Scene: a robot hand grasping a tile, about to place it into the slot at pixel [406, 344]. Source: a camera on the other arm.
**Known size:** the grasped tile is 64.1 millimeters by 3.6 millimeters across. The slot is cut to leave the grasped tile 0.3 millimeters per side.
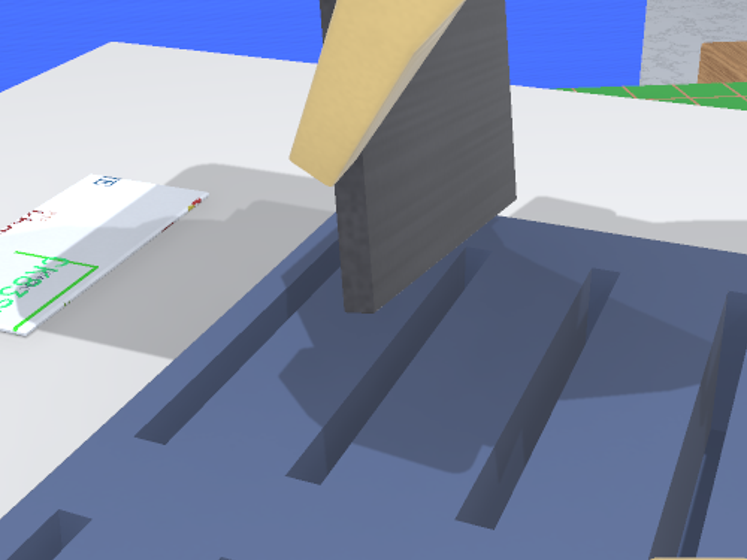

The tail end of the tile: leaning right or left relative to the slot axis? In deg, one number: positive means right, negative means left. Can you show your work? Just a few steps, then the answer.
Leading end at [445, 247]
20 mm back along its center line: [435, 97]
If it were straight, that would be at [450, 103]
The difference has a component of 15.3 px left
At about 7.84 px/mm, that's 15.3 / 7.84 = 2.0 mm
Its tail end leans asin(2.0 / 20) = 6° that way, so its leading end points right
=> -6
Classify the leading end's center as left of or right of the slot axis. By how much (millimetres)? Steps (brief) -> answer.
Leading end at [445, 247], slot at [406, 344]
Gap along the axis ≈ 8.7 mm
Pushed straight in, it lands at [442, 305]
Its miss has a component of 35.6 px right
Scale that way ≈ 7.68 px/mm
Offset = 35.6 / 7.68 = 4.6 mm
=> 4.6 mm right
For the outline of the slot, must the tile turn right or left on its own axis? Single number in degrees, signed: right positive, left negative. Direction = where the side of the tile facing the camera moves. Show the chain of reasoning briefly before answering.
Across its leading end, its midline runs from [432, 247] to [458, 247]
Matched to the slot, that would run from [432, 247] to [457, 247]
So it's rolled about 1° right
=> -1
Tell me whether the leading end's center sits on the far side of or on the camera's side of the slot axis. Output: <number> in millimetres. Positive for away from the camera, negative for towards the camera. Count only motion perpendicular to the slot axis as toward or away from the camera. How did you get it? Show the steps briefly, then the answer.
Leading end at [445, 247], slot at [406, 344]
Gap along the axis ≈ 8.7 mm
Pushed straight in, it lands at [442, 305]
Its miss has a component of 40.5 px away from the camera
Scale that way ≈ 3.56 px/mm
Offset = 40.5 / 3.56 = 11.4 mm
=> 11.4
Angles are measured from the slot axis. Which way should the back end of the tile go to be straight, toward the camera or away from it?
Toward the camera, by 11°.
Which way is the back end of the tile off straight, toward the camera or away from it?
Away from the camera, by 11°.
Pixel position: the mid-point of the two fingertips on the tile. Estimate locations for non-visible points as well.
[429, 44]
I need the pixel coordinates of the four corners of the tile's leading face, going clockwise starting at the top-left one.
[344, 313], [494, 200], [516, 200], [374, 314]
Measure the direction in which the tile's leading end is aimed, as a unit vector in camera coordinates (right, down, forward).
[0.09, 0.98, 0.15]
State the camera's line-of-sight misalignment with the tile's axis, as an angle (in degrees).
77
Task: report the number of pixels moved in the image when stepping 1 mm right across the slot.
7.9
